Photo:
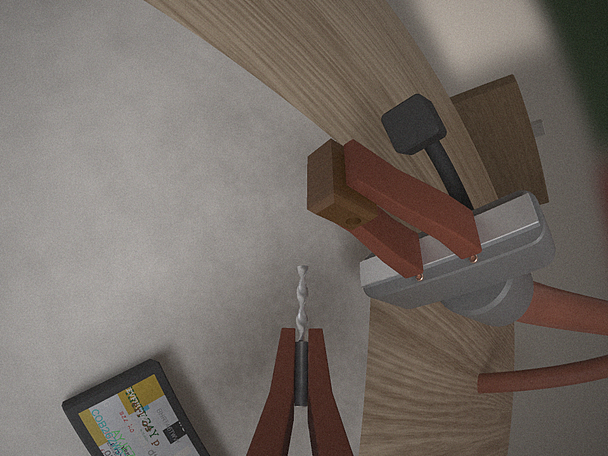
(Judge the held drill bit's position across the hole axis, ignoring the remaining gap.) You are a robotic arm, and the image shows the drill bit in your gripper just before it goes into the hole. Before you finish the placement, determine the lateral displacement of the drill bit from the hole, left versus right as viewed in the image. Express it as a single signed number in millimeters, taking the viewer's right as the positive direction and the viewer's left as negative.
-19.3 mm
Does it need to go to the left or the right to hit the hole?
right
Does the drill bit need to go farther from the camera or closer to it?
Closer to the camera, by 15.4 mm.
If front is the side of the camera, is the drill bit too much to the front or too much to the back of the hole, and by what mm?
Too much to the back, 15.4 mm.
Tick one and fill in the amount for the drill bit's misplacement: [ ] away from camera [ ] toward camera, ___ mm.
Away from camera, 15.4 mm
